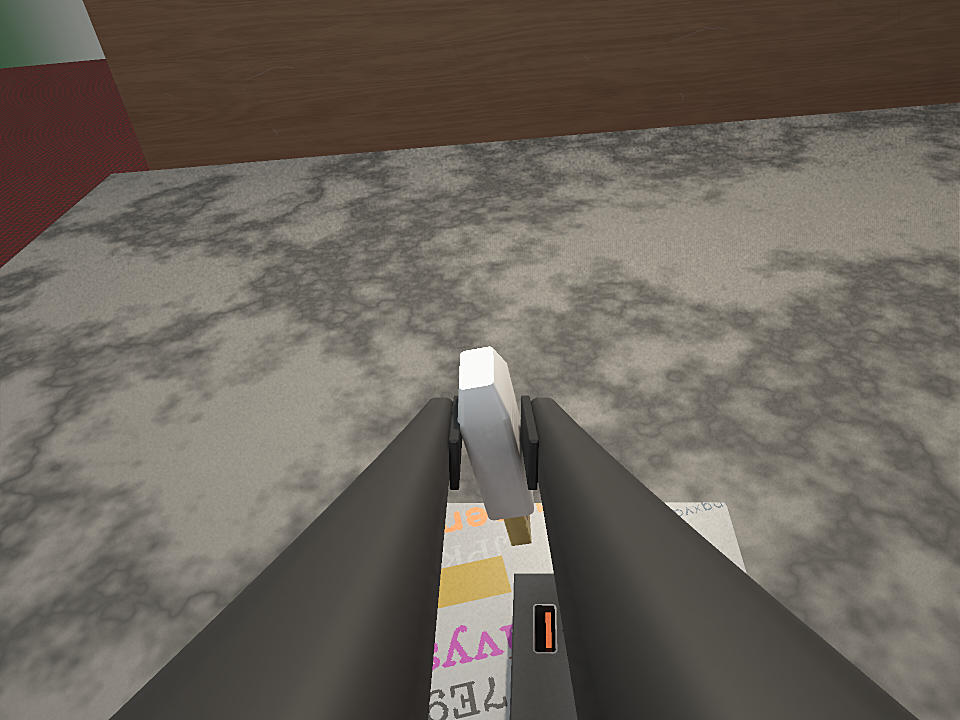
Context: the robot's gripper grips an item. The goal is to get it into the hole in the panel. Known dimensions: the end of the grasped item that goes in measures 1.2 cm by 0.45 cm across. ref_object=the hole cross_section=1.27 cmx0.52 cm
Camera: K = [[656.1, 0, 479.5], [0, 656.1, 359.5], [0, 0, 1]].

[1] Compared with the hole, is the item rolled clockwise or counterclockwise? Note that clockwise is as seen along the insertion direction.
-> Counterclockwise
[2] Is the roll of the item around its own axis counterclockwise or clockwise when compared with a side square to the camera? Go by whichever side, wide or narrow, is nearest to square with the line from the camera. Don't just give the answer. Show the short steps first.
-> Across its tip, its midline runs from (510, 524) to (530, 522)
Square to the camera, that would run from (510, 526) to (530, 520)
So it's rolled about 10° clockwise
=> Clockwise
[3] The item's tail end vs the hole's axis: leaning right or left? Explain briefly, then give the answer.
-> Tip at (520, 523)
30 mm back along its center line: (492, 425)
If it were straight, that would be at (513, 424)
The difference has a component of 20.7 px left
At about 5.11 px/mm, that's 20.7 / 5.11 = 4.1 mm
Its tail end leans asin(4.1 / 30) = 8° that way, so its tip points right
=> Left
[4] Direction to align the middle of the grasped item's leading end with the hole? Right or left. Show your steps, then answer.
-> Tip at (520, 523), hole at (544, 628)
Gap along the axis ≈ 37.6 mm
Pushed straight in, it lands at (527, 617)
Its miss has a component of 17.2 px left
Scale that way ≈ 3.93 px/mm
Offset = 17.2 / 3.93 = 4.4 mm
=> Right
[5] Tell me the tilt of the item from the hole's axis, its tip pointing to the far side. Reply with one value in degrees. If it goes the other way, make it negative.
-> 0
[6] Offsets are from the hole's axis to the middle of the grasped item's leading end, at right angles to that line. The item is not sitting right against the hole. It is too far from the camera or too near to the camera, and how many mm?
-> Too far from the camera, by 3.0 mm.
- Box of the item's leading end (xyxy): [509, 501, 532, 547]
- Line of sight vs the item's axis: 40 deg
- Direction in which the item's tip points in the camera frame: [0.22, 0.78, 0.58]
